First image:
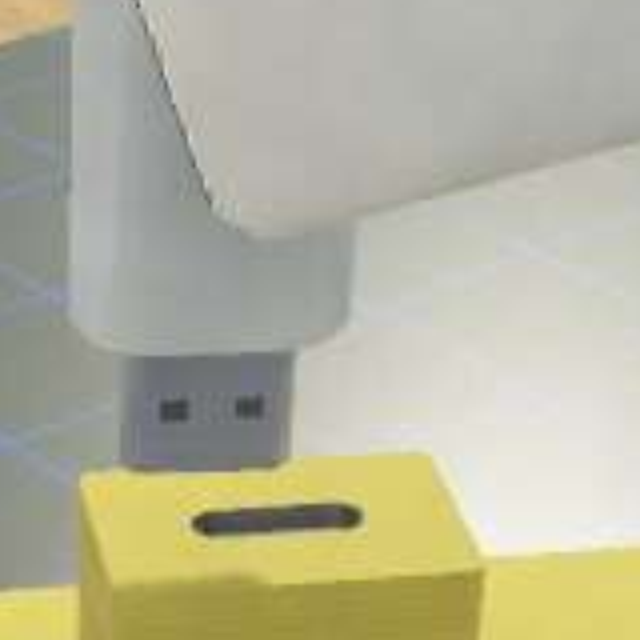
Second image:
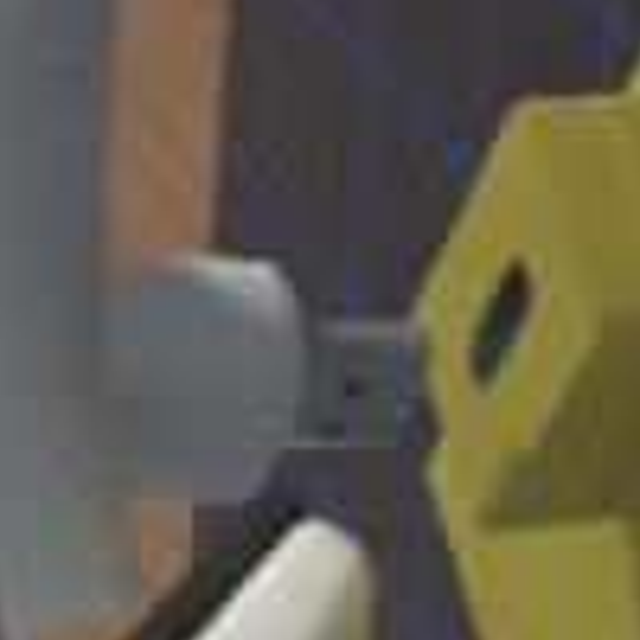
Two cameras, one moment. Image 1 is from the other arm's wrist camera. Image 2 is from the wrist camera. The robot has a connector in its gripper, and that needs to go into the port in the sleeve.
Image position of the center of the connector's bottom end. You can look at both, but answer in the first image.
(205, 464)
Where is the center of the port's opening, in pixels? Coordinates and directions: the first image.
(277, 520)
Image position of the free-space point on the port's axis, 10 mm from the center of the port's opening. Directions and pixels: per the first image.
(286, 335)
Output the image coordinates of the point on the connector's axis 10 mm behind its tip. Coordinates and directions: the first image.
(211, 265)
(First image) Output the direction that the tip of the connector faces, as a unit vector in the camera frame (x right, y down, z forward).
[-0.01, 0.89, 0.45]
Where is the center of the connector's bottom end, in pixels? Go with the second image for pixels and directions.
(406, 386)
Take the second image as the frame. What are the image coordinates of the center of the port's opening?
(499, 325)
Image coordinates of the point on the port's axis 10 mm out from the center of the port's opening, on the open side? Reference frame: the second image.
(295, 342)
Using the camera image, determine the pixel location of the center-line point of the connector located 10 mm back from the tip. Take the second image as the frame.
(198, 384)
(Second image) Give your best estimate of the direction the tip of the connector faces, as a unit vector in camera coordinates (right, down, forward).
[0.92, -0.06, 0.39]
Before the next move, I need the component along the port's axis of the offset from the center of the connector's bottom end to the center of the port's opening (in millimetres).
3.6 mm
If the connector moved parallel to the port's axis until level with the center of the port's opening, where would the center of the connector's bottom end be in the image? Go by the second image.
(478, 379)
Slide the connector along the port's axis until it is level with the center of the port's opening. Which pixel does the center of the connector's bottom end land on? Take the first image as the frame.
(203, 530)
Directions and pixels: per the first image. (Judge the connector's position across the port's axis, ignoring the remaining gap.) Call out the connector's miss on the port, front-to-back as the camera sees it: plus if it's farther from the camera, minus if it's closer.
-1.3 mm
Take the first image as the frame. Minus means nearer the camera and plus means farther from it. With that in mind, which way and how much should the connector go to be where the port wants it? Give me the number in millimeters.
+1.3 mm
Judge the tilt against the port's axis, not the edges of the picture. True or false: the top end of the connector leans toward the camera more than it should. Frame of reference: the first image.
False
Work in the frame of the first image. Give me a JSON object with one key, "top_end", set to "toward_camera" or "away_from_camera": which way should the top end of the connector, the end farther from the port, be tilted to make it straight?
{"top_end": "toward_camera"}
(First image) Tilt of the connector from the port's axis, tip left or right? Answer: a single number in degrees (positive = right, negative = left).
0
